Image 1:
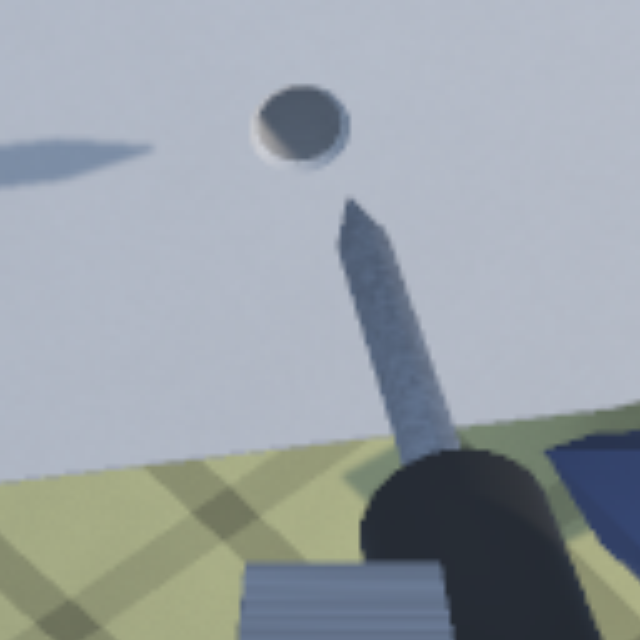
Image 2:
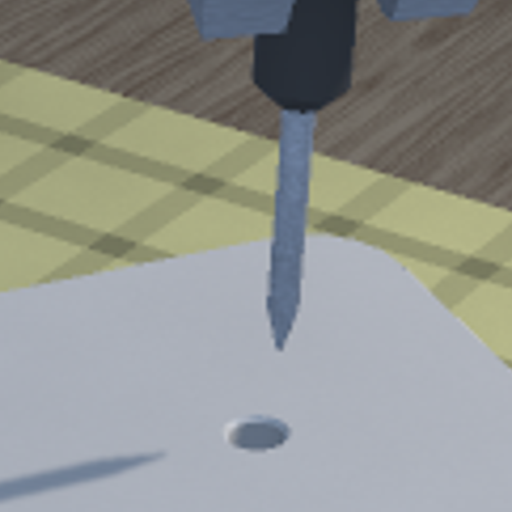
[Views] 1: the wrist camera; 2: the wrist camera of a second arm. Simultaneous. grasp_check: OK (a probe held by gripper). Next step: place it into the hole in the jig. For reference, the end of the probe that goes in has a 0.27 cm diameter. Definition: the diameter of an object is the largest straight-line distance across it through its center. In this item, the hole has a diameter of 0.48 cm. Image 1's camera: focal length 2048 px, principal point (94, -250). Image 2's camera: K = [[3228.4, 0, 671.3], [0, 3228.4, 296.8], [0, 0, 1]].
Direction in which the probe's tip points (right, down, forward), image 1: [-0.06, -0.33, 0.94]
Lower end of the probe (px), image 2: (279, 350)
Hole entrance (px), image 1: (299, 128)
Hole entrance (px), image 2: (256, 432)

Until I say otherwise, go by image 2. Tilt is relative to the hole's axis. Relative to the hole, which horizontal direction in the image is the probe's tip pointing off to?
Left
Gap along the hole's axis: 7.8 mm
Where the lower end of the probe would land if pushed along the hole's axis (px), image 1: (333, 126)
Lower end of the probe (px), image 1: (349, 201)
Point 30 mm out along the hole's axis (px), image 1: (365, 487)
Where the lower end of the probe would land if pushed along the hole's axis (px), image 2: (277, 428)

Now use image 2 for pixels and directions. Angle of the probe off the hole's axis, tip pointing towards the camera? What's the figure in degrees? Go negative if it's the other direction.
1

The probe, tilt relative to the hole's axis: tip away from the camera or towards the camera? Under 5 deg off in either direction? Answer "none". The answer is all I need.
none
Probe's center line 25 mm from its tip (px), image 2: (301, 82)
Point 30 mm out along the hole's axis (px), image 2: (262, 118)
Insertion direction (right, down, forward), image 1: [0.00, -0.34, 0.94]

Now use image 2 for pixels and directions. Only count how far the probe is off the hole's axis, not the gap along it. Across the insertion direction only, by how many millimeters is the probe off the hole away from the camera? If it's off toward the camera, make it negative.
+0.7 mm
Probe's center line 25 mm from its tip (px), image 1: (454, 525)
